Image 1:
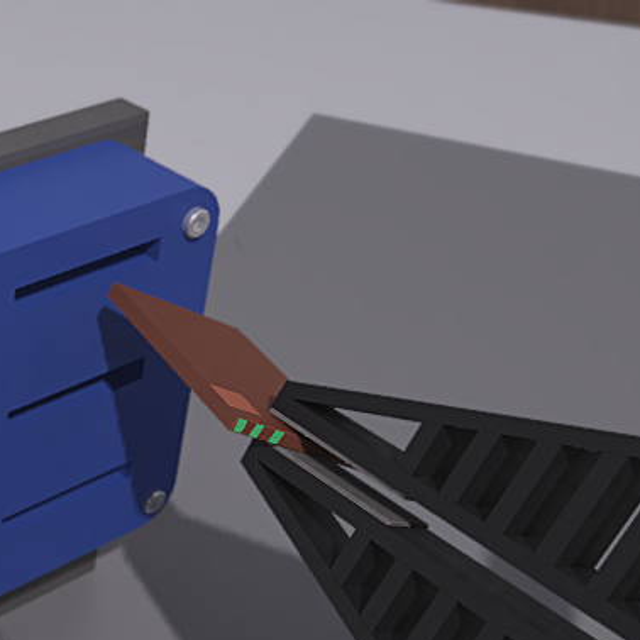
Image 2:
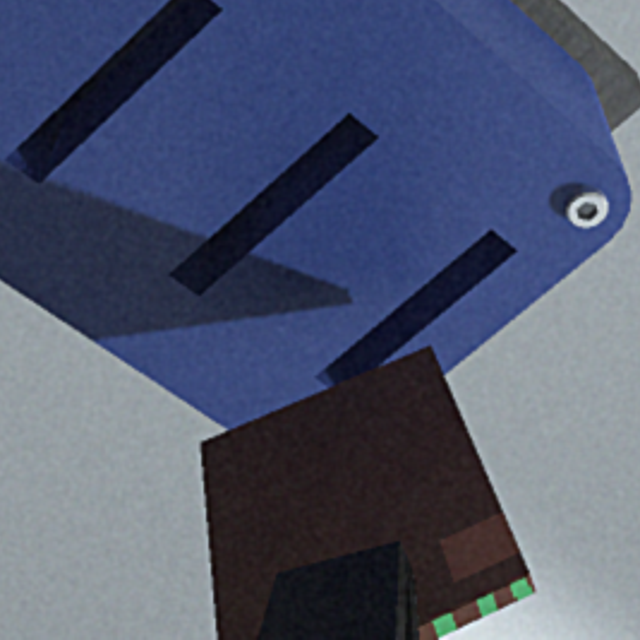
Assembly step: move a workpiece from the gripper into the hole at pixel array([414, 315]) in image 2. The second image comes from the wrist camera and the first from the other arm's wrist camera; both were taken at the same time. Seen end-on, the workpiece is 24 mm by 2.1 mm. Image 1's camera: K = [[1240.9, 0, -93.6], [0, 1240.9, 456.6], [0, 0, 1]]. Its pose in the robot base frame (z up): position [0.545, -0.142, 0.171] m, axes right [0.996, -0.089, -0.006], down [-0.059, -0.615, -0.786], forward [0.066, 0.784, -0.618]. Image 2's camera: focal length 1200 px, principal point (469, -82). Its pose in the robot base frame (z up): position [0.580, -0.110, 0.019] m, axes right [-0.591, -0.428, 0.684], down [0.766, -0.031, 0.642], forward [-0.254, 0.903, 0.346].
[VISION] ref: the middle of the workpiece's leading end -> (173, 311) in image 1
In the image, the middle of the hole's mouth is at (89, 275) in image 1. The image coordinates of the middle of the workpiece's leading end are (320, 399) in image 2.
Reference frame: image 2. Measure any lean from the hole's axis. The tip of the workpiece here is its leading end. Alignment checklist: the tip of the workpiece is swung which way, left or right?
left
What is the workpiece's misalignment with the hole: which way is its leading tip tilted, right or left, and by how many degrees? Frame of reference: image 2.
Left, 10 degrees
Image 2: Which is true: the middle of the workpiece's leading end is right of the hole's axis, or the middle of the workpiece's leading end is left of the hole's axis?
left
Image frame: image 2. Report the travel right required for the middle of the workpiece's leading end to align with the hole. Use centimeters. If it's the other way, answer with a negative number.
0.98
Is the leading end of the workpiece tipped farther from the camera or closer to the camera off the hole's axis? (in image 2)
farther
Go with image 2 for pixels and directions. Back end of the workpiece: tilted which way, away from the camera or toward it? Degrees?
Toward the camera, 11°
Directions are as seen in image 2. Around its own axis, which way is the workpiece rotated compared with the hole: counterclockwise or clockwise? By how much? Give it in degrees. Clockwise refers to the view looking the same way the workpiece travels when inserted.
29° clockwise
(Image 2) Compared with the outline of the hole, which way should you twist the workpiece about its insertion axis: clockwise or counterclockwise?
Twist it counterclockwise.
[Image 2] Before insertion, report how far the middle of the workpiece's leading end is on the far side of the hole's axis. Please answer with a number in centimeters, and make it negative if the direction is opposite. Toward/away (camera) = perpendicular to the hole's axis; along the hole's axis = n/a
0.28
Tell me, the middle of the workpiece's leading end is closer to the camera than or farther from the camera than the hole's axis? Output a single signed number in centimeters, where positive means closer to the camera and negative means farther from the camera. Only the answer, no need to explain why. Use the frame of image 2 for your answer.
-0.28
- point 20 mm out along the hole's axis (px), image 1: (190, 340)
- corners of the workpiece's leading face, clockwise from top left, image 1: (114, 281), (236, 327), (228, 339), (105, 294)
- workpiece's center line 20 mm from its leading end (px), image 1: (249, 390)
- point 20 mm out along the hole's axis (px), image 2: (426, 469)
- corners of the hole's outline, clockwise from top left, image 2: (314, 377), (491, 228), (518, 250), (341, 396)
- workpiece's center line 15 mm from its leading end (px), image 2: (346, 500)
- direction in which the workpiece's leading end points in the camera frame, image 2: [-0.27, -0.21, 0.94]
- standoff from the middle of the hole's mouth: 0.81 cm
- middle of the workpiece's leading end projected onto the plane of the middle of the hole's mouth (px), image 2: (321, 341)
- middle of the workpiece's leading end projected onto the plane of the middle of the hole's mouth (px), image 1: (134, 287)
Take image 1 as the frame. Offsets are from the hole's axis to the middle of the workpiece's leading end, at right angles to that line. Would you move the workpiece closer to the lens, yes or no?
Yes
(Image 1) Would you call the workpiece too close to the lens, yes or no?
No
